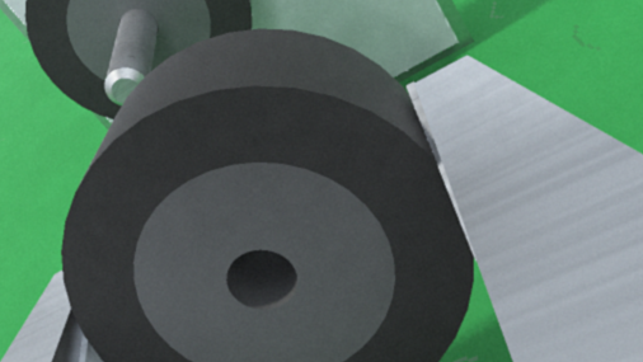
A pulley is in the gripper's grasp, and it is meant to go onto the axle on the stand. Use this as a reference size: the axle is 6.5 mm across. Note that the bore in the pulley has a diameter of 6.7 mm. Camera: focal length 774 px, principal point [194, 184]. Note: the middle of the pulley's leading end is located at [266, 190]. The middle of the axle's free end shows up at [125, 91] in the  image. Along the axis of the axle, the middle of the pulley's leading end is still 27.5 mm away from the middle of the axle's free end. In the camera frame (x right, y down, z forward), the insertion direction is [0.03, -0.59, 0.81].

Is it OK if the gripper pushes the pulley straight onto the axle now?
Not yet. Tilt the pulley's back end 5.0 degrees to the right and 9.0 degrees further from the camera, pivoting on its leading end. Move the pulley 19 mm to the left and 4 mm further from the camera. Then slide it straight on.
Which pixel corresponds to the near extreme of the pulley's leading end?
[287, 27]
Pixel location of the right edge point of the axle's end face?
[140, 92]
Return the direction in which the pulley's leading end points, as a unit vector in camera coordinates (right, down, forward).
[0.10, -0.45, 0.89]
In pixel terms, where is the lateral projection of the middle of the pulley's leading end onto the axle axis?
[103, 204]
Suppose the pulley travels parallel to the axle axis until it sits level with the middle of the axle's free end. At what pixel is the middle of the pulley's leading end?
[256, 77]
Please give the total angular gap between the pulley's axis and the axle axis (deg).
10.3 degrees
